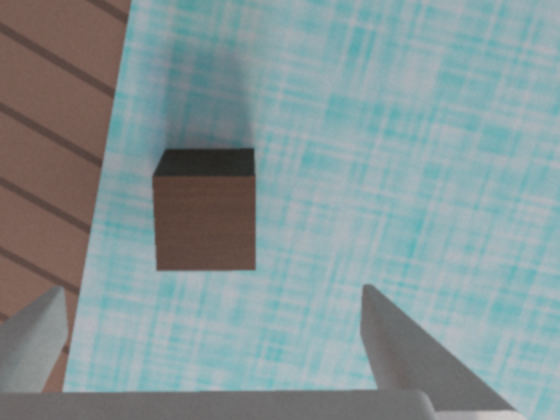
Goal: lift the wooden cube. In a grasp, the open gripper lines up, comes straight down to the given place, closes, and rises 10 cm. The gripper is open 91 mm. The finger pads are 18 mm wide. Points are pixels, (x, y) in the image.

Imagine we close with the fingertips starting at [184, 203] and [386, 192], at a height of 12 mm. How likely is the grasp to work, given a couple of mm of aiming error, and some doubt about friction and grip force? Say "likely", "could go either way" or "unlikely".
unlikely
